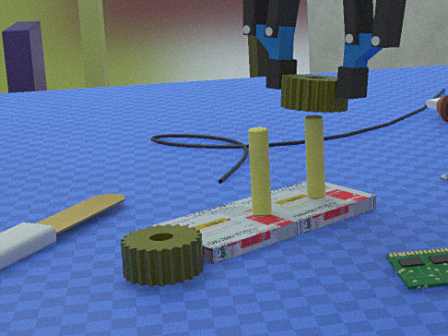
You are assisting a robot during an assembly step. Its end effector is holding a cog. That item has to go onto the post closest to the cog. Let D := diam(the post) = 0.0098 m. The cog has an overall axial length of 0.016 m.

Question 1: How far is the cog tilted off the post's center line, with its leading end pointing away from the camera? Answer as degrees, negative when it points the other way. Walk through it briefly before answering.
If it were straight, the cog would be seen about 79° from end-on
It's seen about 83° from end-on
Its back end leans 83 - 79 = 4° away from the camera, so its leading end points towards the camera
Answer: -4
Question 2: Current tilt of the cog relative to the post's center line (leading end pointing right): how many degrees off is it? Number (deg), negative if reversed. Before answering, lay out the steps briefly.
Leading end at [314, 108]
10 mm back along its center line: [315, 89]
If it were straight, that would be at [313, 89]
The difference has a component of 1.8 px right
At about 1.92 px/mm, that's 1.8 / 1.92 = 0.9 mm
Its back end leans asin(0.9 / 10) = 5° that way, so its leading end points left
Answer: -5
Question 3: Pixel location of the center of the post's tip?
[313, 116]
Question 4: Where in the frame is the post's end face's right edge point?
[321, 116]
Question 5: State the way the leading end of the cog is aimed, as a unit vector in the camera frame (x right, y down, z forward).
[-0.06, 0.99, 0.14]
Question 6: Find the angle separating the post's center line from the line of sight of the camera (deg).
78°
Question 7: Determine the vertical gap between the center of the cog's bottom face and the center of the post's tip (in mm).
4.8 mm
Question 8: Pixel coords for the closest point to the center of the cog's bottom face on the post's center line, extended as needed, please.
[313, 107]
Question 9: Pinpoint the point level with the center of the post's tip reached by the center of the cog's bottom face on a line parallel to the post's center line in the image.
[314, 117]
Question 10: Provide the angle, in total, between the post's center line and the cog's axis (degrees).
7°
